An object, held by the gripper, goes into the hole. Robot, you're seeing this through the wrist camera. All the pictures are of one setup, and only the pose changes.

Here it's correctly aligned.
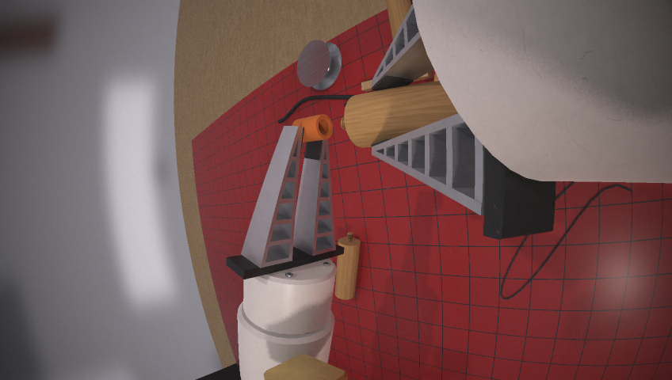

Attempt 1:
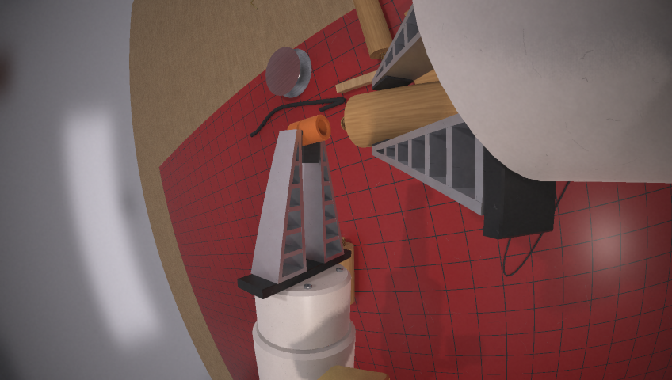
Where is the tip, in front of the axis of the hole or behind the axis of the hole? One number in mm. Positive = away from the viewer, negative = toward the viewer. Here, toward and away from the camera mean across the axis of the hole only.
2.9
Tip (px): [344, 123]
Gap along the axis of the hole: 12.7 mm

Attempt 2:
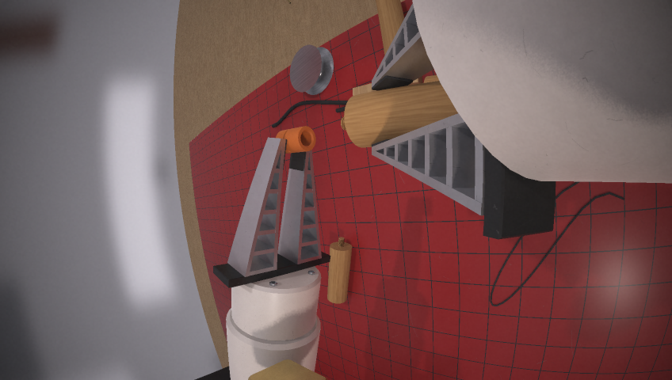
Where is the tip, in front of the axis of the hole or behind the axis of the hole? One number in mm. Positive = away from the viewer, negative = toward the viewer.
7.2
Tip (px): [344, 123]
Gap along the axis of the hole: 24.9 mm

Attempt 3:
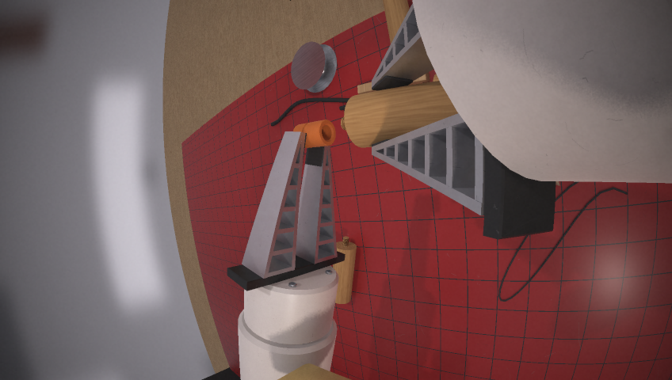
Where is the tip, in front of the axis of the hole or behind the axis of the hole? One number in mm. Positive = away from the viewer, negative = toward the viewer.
2.1
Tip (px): [344, 123]
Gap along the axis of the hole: 11.5 mm

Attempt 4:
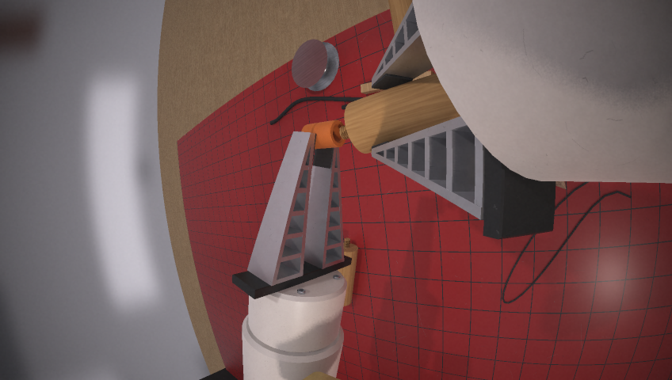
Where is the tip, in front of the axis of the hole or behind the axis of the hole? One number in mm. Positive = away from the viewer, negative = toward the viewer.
0.5
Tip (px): [343, 133]
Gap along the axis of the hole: 2.8 mm

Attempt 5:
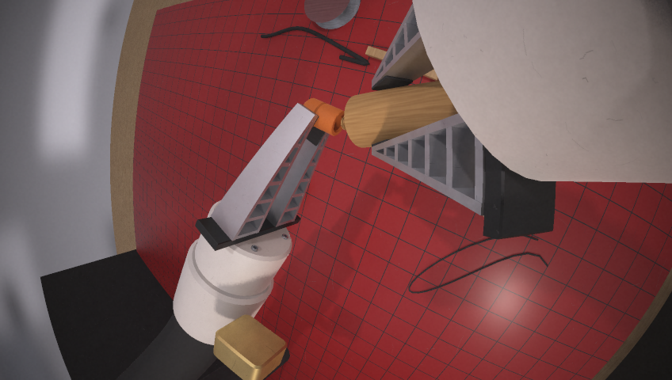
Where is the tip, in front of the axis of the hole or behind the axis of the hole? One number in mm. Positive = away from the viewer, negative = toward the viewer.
0.9
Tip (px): [344, 123]
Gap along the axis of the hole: 2.5 mm

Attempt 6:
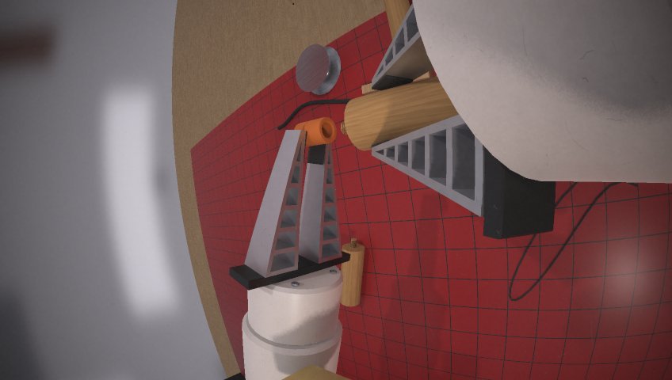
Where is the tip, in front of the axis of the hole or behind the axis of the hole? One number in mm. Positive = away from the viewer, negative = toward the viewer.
2.0
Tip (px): [344, 128]
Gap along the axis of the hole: 10.6 mm

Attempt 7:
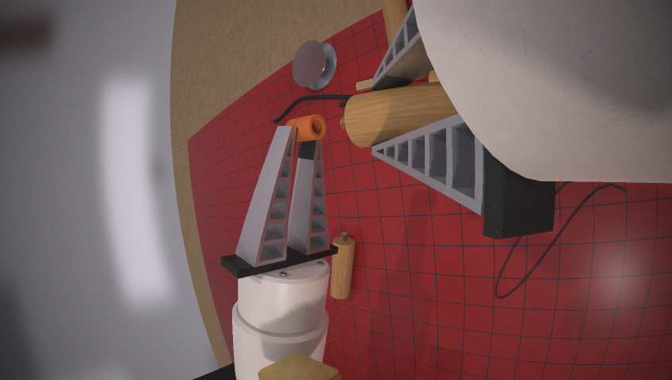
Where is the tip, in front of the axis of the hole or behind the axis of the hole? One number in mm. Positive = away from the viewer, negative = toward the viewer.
1.4
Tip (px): [344, 123]
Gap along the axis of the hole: 19.1 mm
